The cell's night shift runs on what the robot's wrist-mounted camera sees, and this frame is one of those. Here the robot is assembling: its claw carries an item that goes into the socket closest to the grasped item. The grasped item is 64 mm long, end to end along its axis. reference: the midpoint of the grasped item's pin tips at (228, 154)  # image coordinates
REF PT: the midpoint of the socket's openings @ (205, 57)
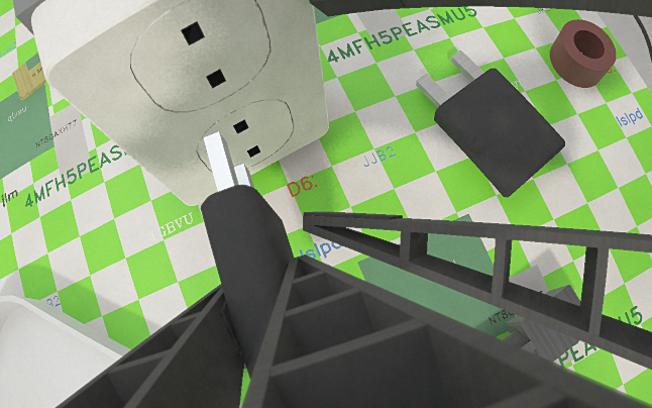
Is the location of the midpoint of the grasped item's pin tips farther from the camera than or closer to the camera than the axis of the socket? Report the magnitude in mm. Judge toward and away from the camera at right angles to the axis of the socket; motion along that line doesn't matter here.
13.2 mm farther
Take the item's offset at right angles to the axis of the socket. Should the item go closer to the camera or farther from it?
Closer
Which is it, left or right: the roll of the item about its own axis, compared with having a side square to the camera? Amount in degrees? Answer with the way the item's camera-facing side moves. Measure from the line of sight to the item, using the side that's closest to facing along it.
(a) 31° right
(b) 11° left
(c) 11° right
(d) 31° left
b
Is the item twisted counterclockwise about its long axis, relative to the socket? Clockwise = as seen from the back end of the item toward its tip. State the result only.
Yes
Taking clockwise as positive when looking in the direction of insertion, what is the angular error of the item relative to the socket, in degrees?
-3°
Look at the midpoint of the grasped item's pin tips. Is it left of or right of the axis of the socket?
Left
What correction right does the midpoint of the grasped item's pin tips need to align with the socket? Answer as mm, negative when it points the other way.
6.8
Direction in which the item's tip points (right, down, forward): [-0.31, -0.93, 0.20]
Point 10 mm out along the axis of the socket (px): (220, 84)
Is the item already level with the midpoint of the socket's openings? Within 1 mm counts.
No
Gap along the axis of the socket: 22.2 mm
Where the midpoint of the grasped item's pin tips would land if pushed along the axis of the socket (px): (196, 94)
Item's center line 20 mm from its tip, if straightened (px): (261, 216)
